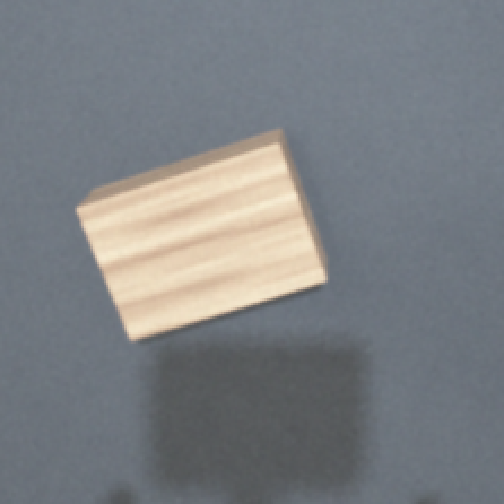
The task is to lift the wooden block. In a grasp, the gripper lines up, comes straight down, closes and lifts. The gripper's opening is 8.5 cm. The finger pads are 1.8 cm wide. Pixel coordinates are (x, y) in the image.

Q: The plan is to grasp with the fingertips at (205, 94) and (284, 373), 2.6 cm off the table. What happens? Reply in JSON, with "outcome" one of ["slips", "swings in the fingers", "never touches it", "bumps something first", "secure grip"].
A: {"outcome": "never touches it"}
